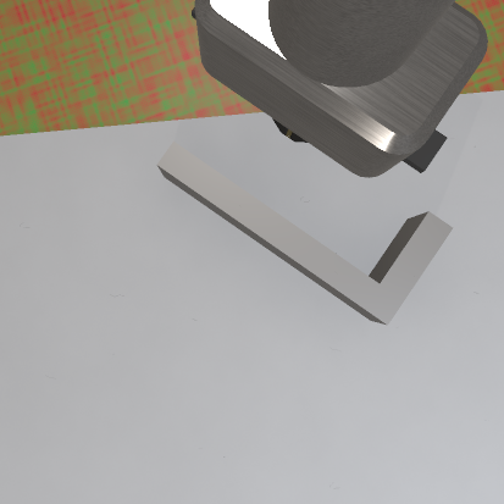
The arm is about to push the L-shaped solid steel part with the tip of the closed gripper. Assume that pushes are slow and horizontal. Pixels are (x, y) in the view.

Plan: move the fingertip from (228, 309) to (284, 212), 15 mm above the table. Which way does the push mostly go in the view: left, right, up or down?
up

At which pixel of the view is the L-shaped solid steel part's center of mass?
(307, 240)

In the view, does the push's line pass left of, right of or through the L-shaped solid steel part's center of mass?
Left of it

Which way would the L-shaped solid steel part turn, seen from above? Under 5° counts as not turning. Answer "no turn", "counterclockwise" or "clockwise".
clockwise
